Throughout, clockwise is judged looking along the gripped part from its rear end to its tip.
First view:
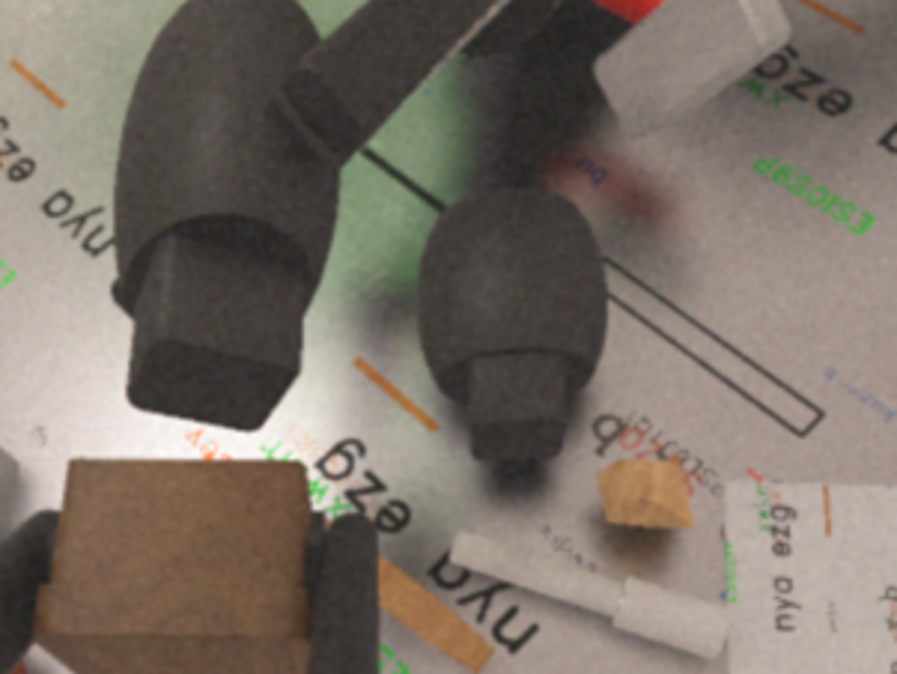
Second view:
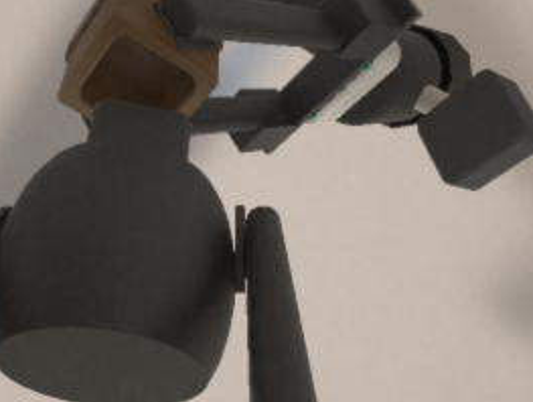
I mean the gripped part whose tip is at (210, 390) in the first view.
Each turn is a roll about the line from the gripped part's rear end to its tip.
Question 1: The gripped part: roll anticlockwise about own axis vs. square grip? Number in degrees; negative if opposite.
-14
